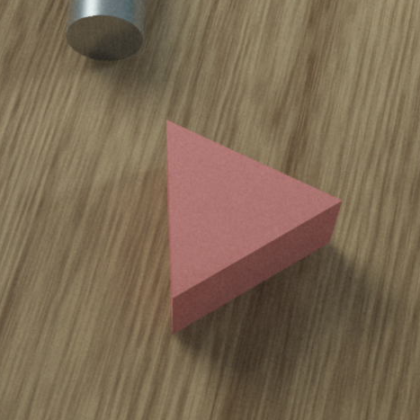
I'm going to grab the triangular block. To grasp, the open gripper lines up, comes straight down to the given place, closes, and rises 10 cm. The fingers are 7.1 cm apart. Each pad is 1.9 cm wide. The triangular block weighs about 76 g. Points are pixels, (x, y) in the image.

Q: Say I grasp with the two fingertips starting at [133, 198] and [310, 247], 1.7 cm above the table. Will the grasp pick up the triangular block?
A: No.
